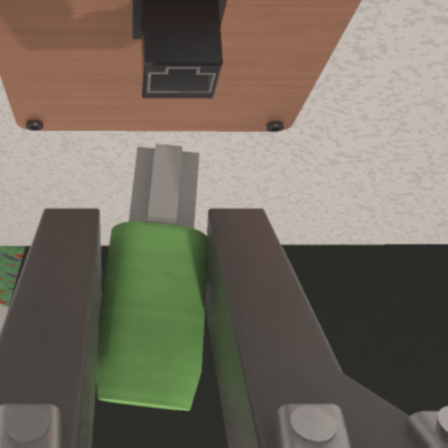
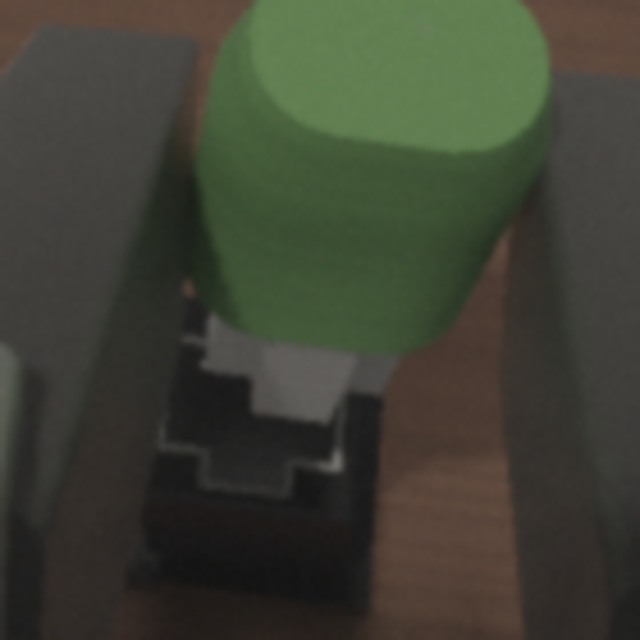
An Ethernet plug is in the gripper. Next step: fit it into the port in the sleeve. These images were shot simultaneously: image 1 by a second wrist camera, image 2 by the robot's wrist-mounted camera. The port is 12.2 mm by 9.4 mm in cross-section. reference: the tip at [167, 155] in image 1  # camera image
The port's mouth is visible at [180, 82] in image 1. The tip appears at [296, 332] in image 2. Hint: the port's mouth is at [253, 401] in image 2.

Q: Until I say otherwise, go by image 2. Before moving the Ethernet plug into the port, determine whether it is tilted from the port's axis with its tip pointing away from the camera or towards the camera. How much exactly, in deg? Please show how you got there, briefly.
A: Tip at [296, 332]
30 mm back along its center line: [360, 157]
If it were straight, that would be at [299, 147]
The difference has a component of 8.6 px towards the camera
At about 17.46 px/mm, that's 8.6 / 17.46 = 0.5 mm
Its tail end leans asin(0.5 / 30) = 1° that way, so its tip points away from the camera
=> Away, 1 degree
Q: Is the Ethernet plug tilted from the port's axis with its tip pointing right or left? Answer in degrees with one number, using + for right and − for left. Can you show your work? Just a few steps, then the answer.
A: Tip at [296, 332]
30 mm back along its center line: [360, 157]
If it were straight, that would be at [299, 147]
The difference has a component of 60.7 px right
At about 18.35 px/mm, that's 60.7 / 18.35 = 3.3 mm
Its tail end leans asin(3.3 / 30) = 6° that way, so its tip points left
=> -6
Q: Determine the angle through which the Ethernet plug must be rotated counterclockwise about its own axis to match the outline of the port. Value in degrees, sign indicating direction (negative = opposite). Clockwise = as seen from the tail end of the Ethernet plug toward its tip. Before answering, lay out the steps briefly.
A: Across its tip, its midline runs from [208, 320] to [383, 345]
Matched to the port, that would run from [209, 319] to [383, 346]
So it's rolled about 1° counterclockwise
=> -1
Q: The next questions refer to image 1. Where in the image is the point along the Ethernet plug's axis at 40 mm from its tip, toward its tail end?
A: [146, 379]
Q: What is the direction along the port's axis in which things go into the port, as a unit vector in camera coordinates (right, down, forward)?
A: [0.00, -0.90, 0.43]
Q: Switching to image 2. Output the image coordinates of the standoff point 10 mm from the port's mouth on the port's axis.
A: [251, 356]
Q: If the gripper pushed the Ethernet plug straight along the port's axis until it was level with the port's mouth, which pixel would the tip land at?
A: [294, 406]
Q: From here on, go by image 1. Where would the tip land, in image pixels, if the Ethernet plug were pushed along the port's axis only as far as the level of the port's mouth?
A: [165, 82]
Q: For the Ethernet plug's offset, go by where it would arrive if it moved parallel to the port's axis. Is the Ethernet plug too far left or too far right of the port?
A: left
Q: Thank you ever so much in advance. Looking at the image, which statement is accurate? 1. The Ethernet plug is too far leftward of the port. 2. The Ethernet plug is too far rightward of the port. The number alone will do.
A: 1
